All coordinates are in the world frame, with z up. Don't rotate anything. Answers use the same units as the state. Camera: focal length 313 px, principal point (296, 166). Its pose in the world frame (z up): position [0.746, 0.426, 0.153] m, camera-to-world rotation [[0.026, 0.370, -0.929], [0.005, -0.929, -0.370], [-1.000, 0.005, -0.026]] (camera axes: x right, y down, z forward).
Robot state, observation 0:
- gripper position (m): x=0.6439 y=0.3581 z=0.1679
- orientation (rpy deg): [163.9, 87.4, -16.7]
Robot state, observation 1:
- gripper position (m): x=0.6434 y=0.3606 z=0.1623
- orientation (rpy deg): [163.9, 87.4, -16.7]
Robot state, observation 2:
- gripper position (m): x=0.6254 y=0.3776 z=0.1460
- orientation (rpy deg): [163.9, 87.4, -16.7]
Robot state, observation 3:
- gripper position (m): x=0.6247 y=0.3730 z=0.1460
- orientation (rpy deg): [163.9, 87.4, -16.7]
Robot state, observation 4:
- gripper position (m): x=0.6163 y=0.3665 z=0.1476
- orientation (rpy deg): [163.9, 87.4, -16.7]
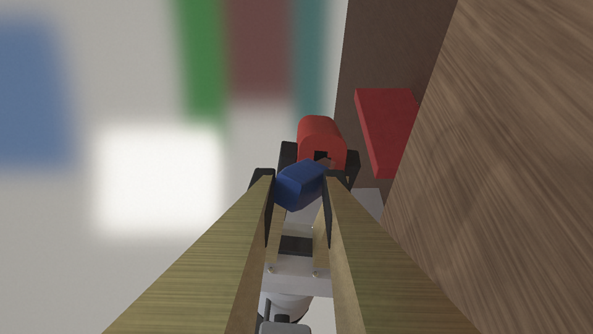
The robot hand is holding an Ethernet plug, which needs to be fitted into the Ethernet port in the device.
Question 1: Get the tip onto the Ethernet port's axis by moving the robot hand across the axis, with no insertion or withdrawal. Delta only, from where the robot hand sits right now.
x=-0.0001 y=0.0017 z=0.0033
